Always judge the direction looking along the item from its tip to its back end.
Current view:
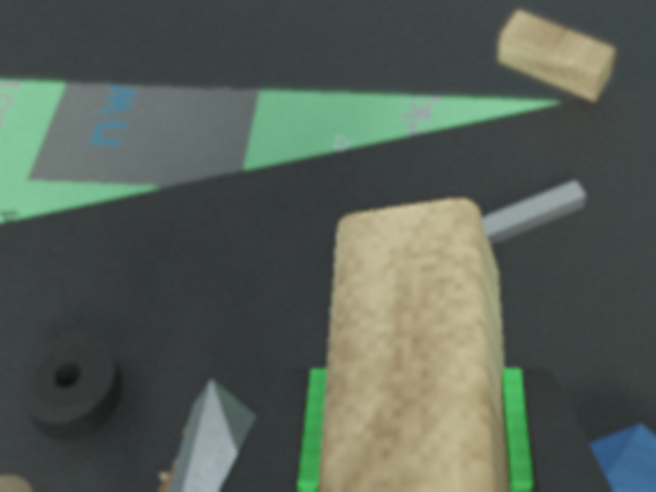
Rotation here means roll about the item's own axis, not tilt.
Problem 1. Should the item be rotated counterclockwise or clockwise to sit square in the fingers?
Counterclockwise

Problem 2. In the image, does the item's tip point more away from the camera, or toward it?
Away
